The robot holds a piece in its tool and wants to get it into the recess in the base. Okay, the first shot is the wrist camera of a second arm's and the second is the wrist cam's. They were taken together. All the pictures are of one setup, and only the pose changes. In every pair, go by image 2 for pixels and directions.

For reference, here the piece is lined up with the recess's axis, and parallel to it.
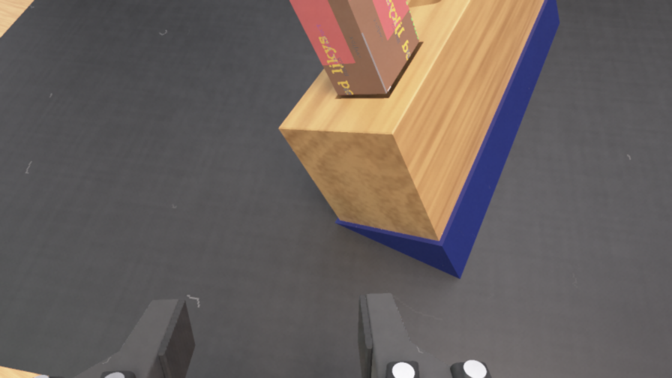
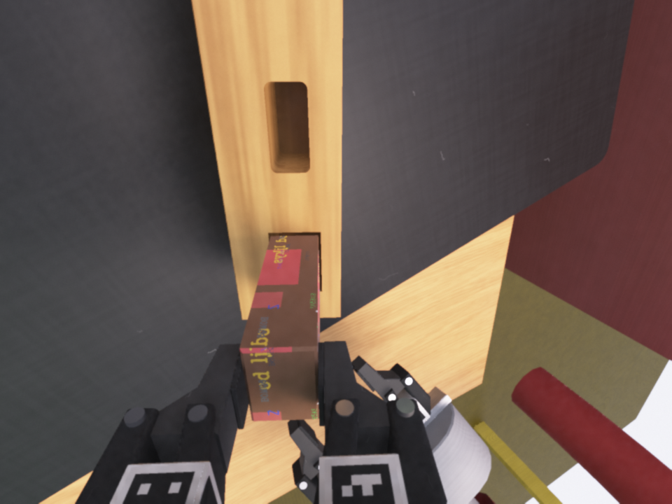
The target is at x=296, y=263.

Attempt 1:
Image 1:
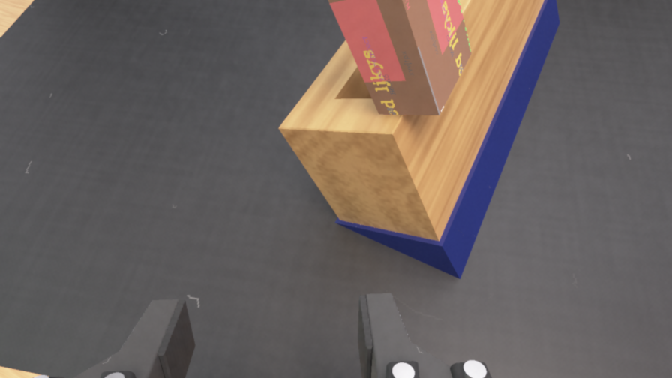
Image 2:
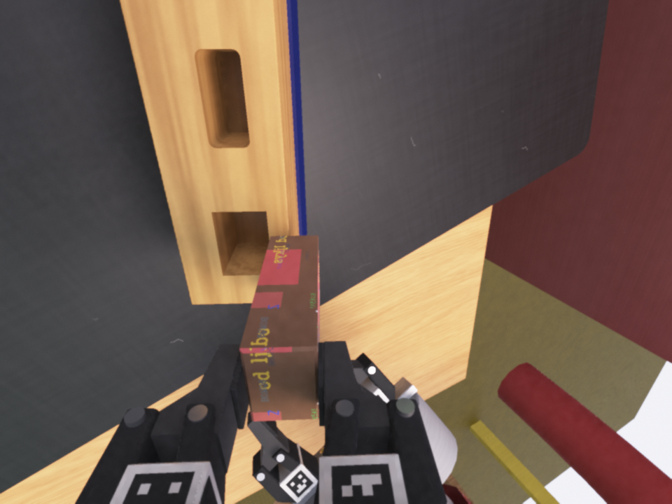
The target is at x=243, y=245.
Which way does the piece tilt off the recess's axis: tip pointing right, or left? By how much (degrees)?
0°
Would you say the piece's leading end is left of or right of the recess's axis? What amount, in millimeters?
26.4 mm right
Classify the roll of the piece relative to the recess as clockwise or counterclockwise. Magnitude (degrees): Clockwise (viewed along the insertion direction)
0°
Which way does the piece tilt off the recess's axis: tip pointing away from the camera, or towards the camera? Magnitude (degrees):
0°
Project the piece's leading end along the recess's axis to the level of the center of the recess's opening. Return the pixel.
x=296, y=263

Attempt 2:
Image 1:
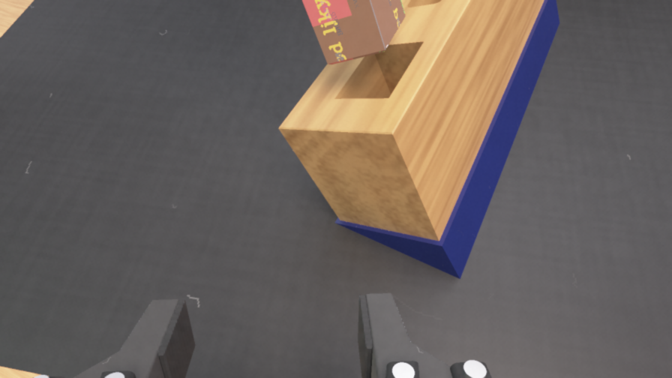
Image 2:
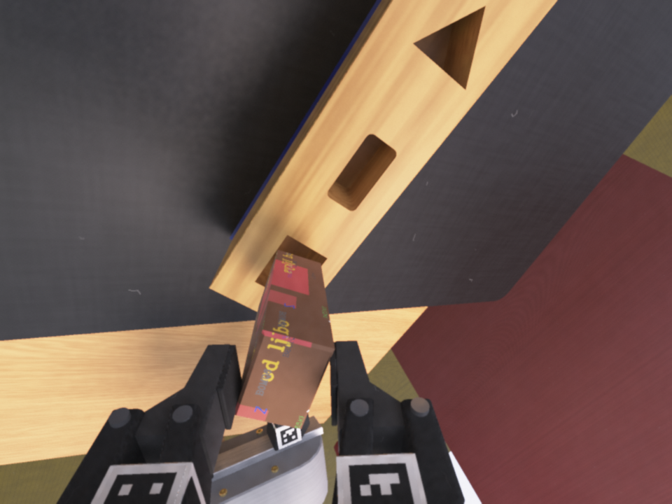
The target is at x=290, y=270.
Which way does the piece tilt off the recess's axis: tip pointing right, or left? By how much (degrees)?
2° left
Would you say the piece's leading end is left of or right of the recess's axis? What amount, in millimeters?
0.4 mm right
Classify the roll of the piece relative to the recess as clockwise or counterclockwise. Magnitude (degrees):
14° counterclockwise
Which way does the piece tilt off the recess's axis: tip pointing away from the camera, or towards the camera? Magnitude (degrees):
10° away
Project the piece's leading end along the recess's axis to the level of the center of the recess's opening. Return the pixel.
x=291, y=270

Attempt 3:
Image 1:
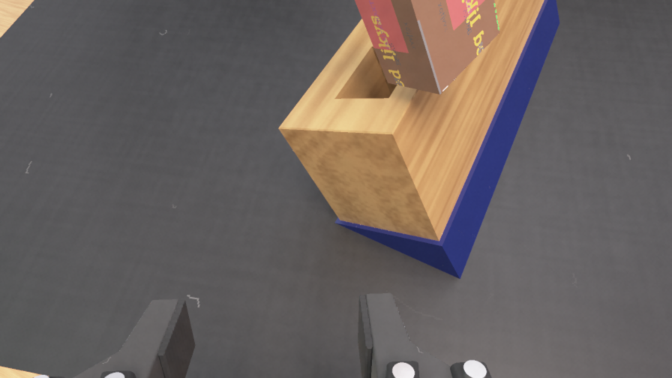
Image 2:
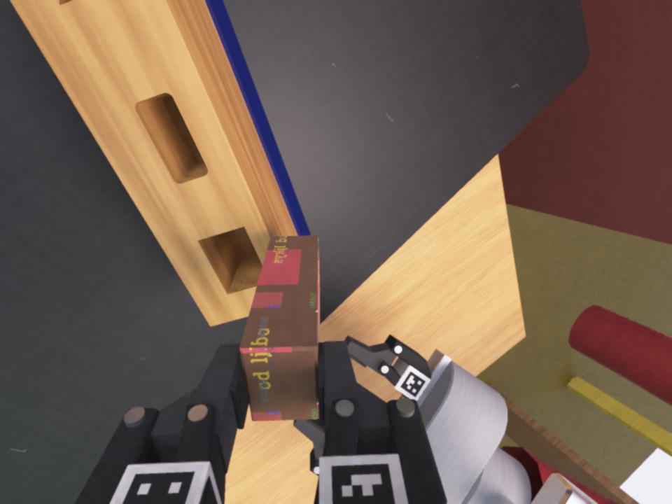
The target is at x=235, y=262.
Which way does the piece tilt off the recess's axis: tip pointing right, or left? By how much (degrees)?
0°
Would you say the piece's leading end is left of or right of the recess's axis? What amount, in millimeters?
29.2 mm right
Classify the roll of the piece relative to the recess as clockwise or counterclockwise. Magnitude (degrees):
17° clockwise
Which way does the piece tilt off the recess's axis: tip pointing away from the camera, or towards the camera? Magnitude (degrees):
0°
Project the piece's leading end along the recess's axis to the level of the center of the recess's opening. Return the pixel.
x=297, y=256

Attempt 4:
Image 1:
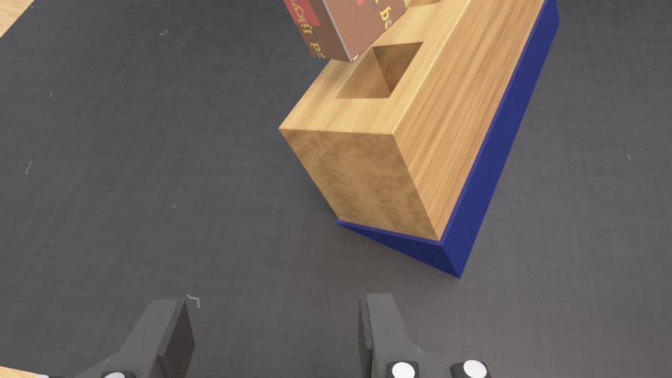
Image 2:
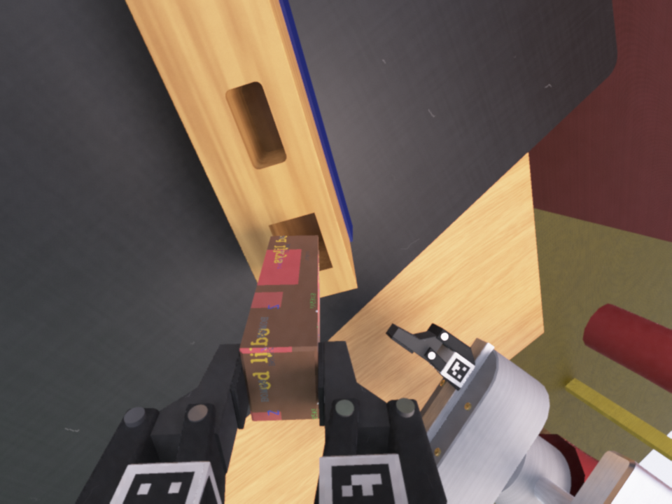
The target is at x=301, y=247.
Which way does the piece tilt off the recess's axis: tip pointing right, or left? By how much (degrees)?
0°
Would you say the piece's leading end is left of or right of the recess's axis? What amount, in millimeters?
1.9 mm left
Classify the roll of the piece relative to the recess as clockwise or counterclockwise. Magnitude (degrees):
16° clockwise
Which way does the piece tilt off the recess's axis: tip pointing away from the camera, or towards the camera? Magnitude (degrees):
0°
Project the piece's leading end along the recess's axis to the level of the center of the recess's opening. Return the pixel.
x=298, y=248

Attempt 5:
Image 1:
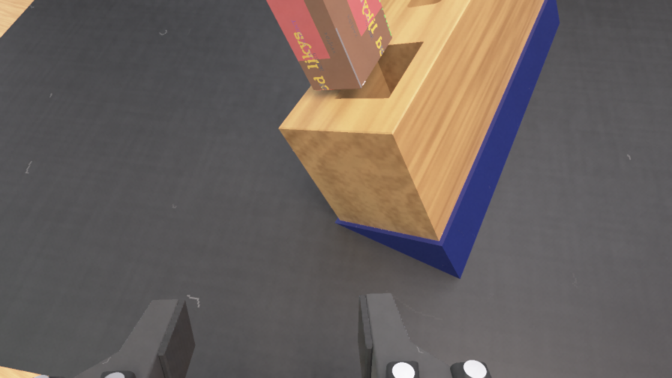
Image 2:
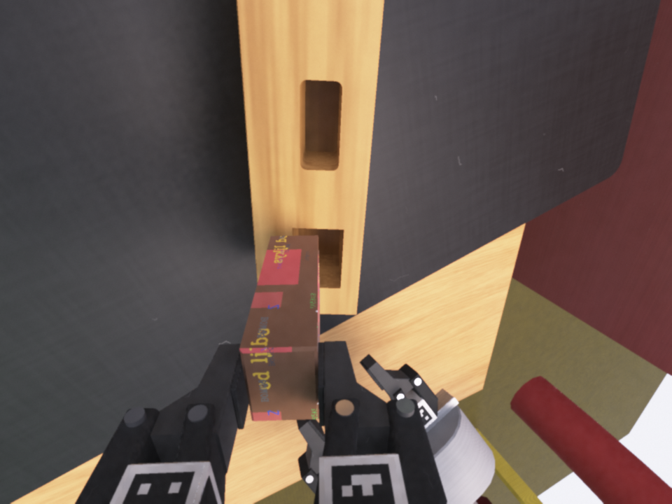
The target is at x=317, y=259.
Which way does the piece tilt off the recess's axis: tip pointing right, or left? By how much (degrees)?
1° left
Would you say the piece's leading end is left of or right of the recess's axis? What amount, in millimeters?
10.1 mm left
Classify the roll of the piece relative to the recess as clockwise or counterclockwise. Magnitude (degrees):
2° counterclockwise
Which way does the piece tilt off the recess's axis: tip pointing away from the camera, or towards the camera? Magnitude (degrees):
0°
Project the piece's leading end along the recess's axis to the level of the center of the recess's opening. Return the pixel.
x=296, y=260
